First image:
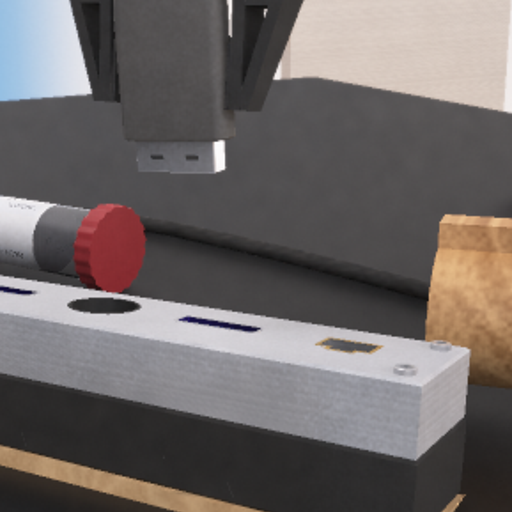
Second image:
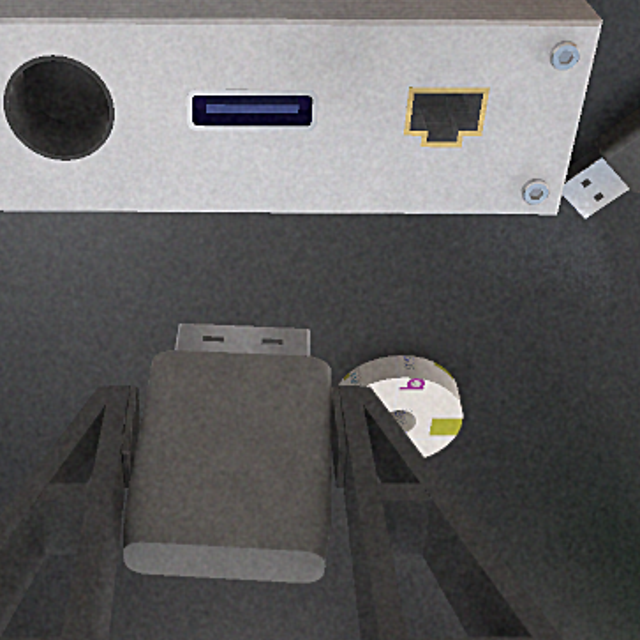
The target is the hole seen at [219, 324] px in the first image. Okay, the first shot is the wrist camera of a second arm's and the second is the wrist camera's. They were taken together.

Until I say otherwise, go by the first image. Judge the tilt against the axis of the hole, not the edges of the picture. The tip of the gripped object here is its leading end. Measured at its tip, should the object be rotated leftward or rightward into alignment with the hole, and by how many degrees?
Leftward, 6.0°
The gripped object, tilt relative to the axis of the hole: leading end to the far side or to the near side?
far side
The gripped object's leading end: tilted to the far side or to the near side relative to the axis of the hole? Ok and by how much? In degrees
far side, 4.3°
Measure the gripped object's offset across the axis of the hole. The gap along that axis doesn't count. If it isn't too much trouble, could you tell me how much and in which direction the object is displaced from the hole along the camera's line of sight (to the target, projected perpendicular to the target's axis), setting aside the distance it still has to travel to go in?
17.3 mm toward the camera
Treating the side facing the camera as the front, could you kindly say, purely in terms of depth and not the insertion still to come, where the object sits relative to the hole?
In front of it
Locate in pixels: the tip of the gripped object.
[181, 170]
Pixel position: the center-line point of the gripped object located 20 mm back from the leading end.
[174, 81]
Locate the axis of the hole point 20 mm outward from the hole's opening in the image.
[222, 244]
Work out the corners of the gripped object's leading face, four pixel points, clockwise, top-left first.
[136, 171], [148, 167], [226, 169], [215, 173]
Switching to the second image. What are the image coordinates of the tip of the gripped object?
[244, 336]
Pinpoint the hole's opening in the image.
[252, 110]
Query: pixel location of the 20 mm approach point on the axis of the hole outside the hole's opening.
[252, 162]
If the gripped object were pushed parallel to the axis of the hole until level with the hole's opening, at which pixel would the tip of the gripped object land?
[245, 211]
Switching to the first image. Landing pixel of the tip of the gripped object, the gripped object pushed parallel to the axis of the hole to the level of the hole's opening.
[175, 339]
